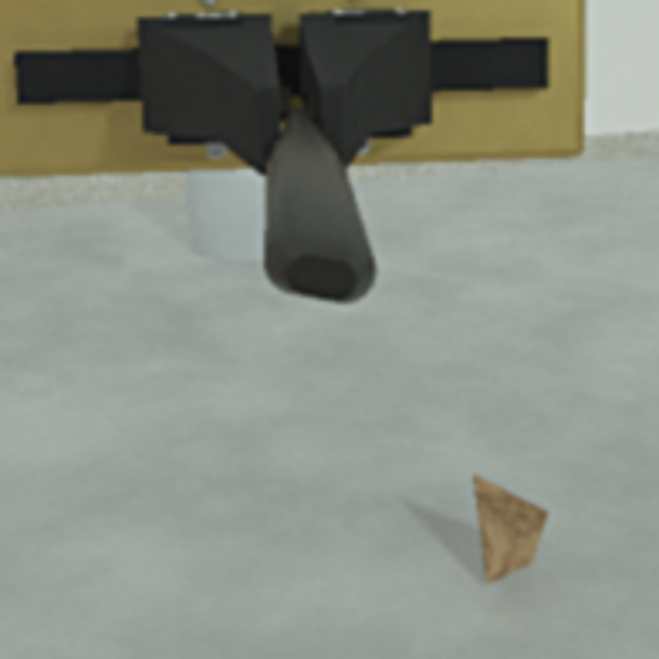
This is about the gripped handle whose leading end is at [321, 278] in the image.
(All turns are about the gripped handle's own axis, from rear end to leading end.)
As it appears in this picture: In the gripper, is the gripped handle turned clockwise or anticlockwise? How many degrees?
14° clockwise
